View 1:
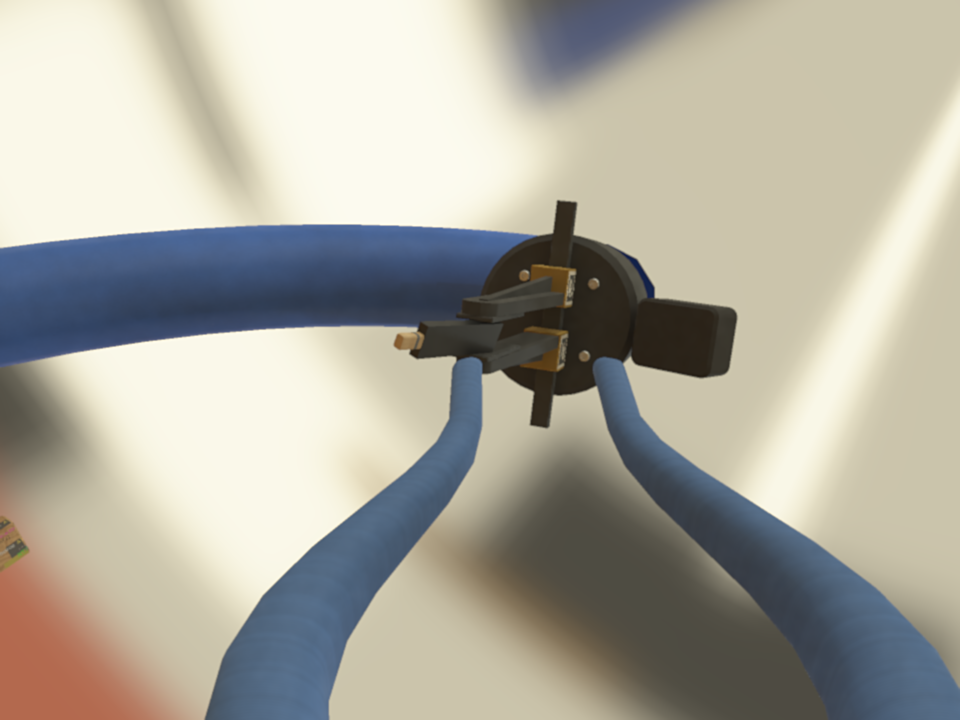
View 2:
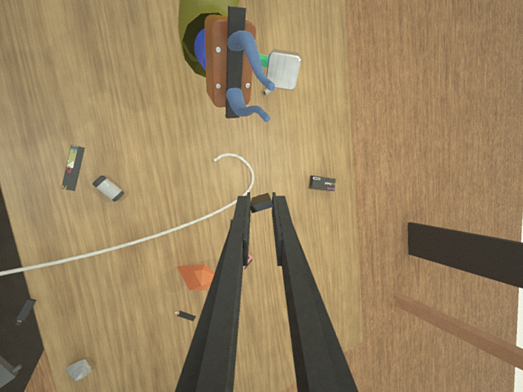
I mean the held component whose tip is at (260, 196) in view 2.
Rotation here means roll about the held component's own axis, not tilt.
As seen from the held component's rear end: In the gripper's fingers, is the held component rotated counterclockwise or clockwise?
Counterclockwise
